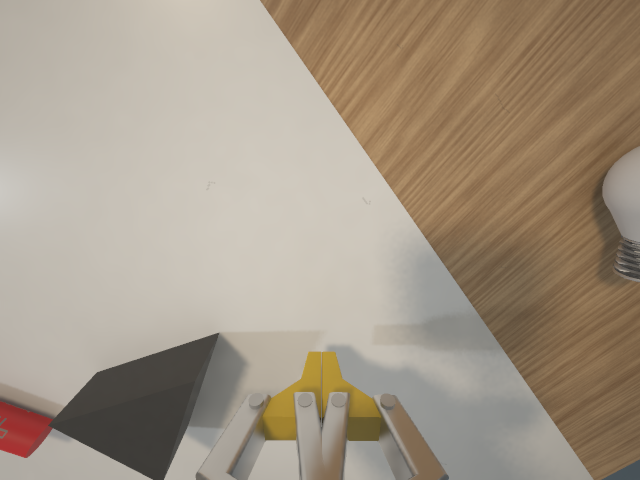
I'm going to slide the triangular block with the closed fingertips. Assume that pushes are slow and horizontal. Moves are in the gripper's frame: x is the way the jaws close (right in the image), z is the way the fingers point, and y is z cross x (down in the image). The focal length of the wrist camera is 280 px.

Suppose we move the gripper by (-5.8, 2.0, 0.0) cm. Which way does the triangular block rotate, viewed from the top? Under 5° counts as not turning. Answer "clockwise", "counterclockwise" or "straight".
counterclockwise

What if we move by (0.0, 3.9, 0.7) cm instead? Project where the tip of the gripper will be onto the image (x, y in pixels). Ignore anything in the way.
(321, 415)

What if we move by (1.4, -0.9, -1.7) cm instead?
(364, 382)

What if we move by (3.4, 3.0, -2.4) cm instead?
(417, 479)

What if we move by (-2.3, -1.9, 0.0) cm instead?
(260, 323)

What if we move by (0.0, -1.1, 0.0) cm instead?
(321, 340)
